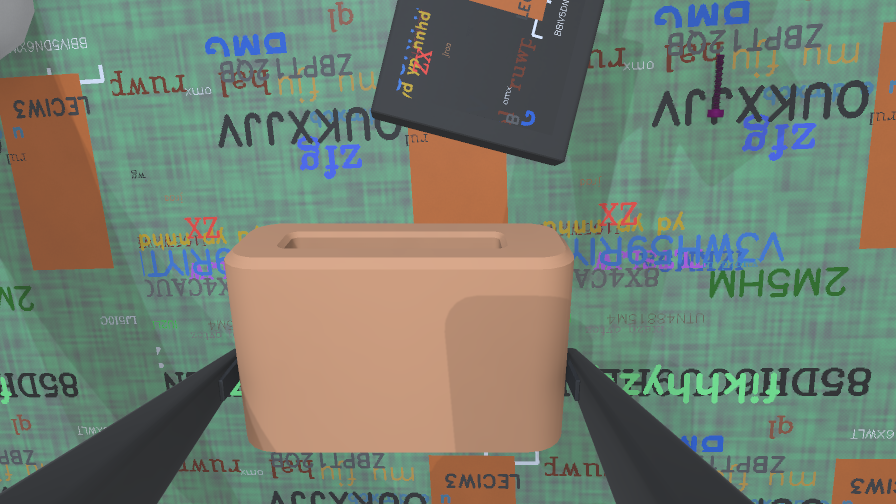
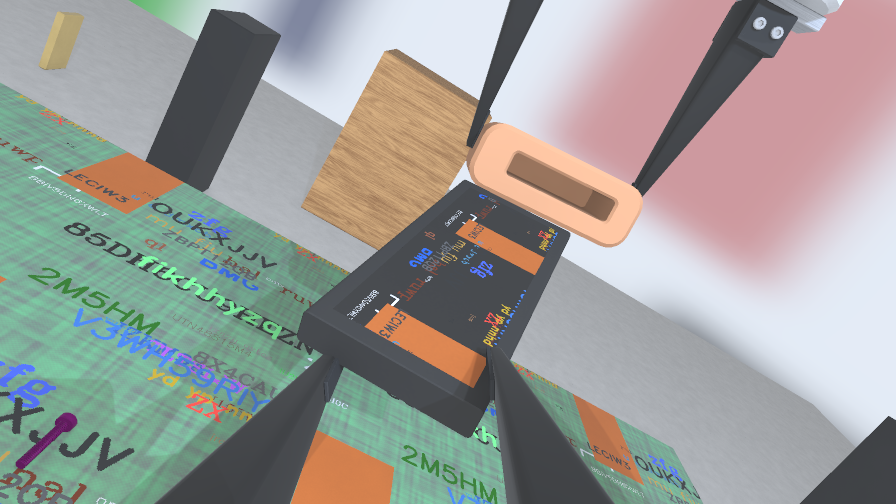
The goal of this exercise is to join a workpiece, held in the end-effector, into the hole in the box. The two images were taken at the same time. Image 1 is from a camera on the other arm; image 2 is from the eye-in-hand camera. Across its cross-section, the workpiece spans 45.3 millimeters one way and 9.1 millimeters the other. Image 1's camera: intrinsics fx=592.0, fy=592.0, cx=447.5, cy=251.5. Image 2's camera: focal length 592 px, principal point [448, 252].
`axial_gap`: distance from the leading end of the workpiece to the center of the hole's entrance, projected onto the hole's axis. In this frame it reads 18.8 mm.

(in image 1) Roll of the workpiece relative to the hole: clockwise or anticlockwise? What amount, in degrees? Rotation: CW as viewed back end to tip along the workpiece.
3° anticlockwise

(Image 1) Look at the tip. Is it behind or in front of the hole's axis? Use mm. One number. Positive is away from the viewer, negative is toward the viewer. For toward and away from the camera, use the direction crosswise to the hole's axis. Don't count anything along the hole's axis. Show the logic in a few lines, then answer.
Image 1: tip at [467, 140], hole at [393, 239]
Image 2: tip at [512, 215], hole at [561, 188]
Let g be the gap along the axis, d the offset away from image 1's camera, and s the offset to the right in image 1
s ≈ 16.5 mm
In image 1 it looks 22.5 mm out along the axis: 0.95 g + 0.31 d - 0.02 s = 22.5
In image 2 it looks 18.4 mm across the axis (down is positive): 0.99 d + 0.14 s = 18.4
Solving: g = 18.7 mm, d = 16.3 mm
Answer: 16.3

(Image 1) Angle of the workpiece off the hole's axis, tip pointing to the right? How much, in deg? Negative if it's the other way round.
-14

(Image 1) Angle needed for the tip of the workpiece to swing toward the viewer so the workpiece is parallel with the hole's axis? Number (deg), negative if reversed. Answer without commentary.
-18

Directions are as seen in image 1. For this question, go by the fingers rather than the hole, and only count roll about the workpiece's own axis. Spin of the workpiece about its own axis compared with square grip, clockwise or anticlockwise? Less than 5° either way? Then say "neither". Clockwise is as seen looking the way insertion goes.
clockwise

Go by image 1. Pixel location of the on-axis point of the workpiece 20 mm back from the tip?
[487, 55]

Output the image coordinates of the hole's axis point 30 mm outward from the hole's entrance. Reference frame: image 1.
[389, 95]

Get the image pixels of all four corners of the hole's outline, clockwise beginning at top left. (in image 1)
[292, 232], [499, 232], [503, 247], [280, 247]

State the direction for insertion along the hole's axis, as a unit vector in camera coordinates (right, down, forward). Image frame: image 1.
[0.00, 0.94, 0.33]

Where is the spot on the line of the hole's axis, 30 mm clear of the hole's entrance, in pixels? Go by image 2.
[577, 198]

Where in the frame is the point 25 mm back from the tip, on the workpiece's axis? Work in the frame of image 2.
[493, 239]

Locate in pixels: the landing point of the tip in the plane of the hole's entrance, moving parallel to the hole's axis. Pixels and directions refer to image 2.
[507, 207]

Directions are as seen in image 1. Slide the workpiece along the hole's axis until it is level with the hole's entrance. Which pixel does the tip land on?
[466, 218]

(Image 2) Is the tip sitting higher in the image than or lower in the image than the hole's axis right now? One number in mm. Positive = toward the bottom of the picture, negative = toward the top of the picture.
8.0

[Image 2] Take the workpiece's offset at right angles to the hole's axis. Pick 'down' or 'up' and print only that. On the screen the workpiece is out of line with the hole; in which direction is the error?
down

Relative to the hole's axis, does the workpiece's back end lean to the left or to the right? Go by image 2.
left
